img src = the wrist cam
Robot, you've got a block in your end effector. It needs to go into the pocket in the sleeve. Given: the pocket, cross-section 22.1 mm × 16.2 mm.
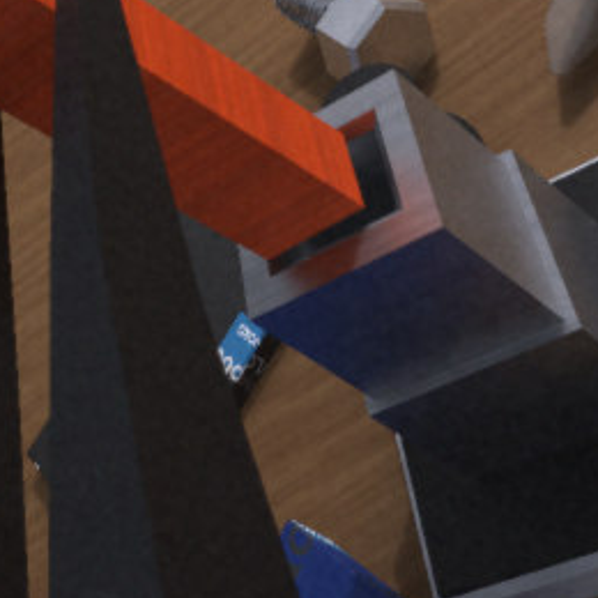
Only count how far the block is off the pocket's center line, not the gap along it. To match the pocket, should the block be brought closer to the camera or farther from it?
Closer
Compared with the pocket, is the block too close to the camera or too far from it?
Too far
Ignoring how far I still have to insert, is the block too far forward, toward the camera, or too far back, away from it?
It's too far back.
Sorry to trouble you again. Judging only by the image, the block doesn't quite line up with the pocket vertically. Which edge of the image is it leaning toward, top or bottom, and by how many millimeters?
Bottom, 2.4 mm
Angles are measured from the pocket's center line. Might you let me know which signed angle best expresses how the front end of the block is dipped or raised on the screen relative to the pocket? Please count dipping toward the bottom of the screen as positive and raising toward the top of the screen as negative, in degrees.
-3°
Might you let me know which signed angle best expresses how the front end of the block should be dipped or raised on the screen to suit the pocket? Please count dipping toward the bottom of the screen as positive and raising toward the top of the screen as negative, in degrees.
+3°
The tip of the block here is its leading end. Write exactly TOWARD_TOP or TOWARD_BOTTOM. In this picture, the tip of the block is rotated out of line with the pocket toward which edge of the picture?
TOWARD_TOP
